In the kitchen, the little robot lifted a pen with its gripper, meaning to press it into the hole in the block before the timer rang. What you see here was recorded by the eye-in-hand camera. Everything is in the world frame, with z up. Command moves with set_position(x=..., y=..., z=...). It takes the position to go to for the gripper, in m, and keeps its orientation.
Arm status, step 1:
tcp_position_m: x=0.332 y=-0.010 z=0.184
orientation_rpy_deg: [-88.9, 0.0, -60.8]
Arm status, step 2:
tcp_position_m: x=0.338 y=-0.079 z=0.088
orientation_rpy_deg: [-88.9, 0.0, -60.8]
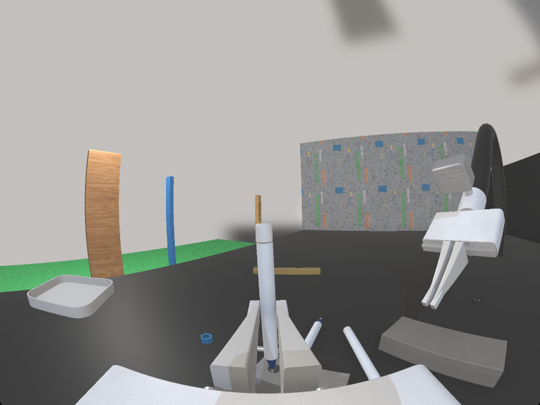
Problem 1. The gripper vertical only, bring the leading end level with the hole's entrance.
set_position(x=0.338, y=-0.079, z=0.086)

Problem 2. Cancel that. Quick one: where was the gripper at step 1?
x=0.332 y=-0.010 z=0.184
